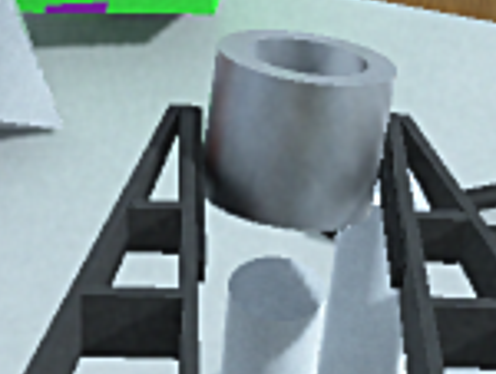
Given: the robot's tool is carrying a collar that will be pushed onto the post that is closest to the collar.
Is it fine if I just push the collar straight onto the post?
Not yet. Swing the collar's upper end 2.6 deg to the left and 17.9 deg nearer to the camera, pivoting on its bottom. Move the collar 0.0030 m nearer to the camera. Then push it straight on.
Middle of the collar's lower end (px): (284, 199)
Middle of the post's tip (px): (277, 288)
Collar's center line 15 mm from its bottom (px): (302, 88)
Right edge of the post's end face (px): (326, 293)
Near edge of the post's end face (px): (273, 320)
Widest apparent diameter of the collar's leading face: 174 px
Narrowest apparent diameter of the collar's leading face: 59 px
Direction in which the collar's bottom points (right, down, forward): [-0.13, 0.86, 0.49]
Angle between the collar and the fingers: 108.5 deg
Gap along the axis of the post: 0.0128 m
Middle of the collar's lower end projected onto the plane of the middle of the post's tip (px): (275, 273)
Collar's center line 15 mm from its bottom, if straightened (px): (295, 104)
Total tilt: 18.1 deg
